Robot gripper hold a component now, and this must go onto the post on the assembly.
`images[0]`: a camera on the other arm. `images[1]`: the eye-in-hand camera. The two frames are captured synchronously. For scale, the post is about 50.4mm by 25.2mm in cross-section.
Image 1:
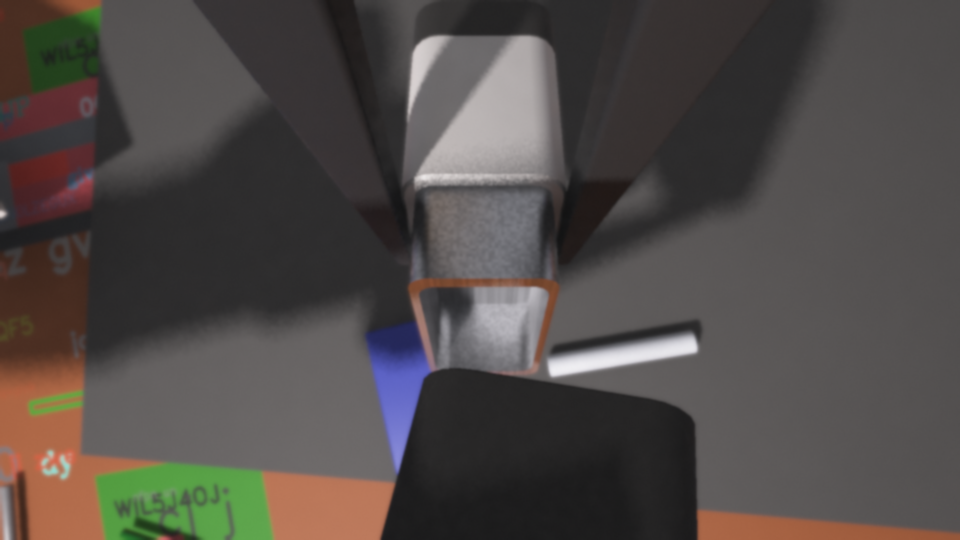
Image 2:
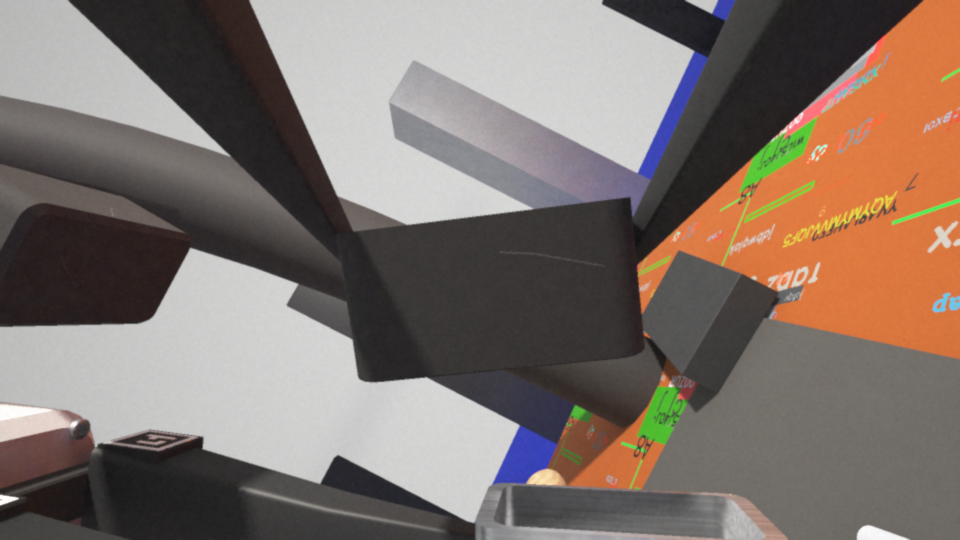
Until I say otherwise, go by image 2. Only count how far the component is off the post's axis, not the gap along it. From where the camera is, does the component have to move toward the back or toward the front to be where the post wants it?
front
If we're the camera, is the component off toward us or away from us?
away from us
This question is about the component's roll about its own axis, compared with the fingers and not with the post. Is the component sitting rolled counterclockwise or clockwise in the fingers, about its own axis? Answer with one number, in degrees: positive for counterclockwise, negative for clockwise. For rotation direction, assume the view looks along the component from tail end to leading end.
-4
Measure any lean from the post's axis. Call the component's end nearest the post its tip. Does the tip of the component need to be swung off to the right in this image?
No.
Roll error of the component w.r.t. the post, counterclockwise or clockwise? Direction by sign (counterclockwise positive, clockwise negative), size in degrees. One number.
2
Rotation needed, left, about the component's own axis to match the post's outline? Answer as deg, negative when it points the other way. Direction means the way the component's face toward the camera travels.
2
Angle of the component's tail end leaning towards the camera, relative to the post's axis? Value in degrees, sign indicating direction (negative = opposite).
11
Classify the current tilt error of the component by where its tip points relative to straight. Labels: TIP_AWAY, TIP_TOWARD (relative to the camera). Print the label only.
TIP_AWAY
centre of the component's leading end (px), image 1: [543, 461]
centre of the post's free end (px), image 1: [483, 336]
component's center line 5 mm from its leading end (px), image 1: [538, 497]
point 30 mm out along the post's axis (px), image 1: [483, 497]
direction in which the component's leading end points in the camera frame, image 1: [0.19, -0.81, 0.55]
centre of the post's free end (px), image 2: [619, 509]
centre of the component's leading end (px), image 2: [501, 350]
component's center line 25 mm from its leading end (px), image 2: [486, 229]
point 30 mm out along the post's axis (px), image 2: [618, 343]
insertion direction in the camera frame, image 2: [-0.01, 1.00, -0.07]
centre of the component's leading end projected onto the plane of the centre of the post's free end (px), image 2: [500, 488]
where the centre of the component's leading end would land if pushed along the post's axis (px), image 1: [534, 285]
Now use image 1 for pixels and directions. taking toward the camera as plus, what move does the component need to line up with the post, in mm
-22.3 mm
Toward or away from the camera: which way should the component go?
Away from the camera
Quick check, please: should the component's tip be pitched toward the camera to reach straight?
Yes
